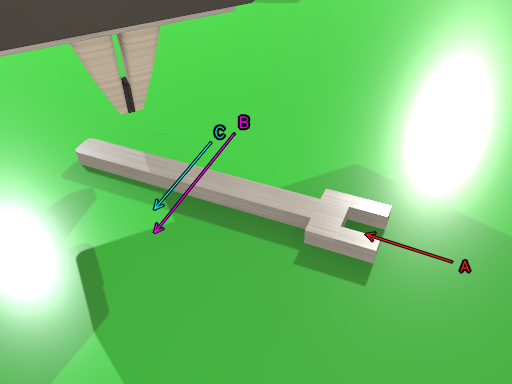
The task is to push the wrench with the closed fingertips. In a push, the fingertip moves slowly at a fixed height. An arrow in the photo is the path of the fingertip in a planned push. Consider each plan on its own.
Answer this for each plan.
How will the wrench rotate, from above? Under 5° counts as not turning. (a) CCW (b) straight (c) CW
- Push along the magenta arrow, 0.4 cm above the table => a
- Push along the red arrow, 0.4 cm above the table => b
